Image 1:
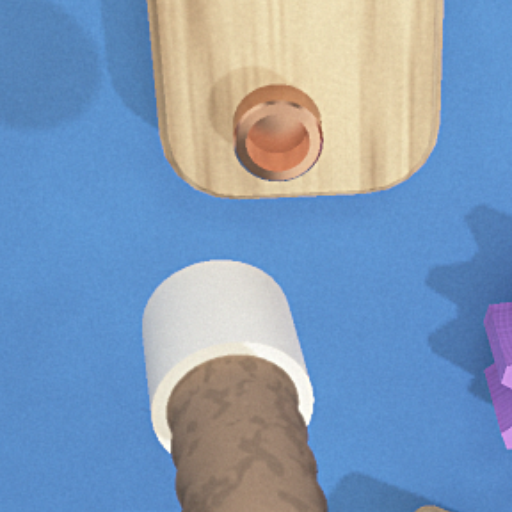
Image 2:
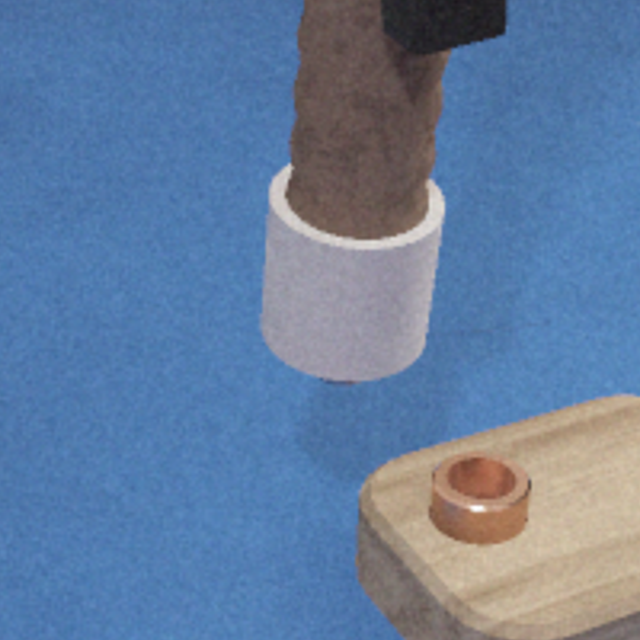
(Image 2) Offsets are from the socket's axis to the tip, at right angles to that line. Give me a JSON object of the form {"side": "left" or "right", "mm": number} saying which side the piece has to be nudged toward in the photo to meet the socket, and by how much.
{"side": "right", "mm": 18.2}
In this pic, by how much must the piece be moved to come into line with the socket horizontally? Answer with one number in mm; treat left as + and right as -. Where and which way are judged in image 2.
-18.2 mm
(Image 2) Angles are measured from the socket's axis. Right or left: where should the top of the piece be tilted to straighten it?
left
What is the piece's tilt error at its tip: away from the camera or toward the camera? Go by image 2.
The tip is off by 6° away from the camera.
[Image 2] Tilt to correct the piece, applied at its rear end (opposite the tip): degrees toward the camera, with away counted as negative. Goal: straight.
-6°
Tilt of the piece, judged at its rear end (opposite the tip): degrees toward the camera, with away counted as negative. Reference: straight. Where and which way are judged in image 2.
6°
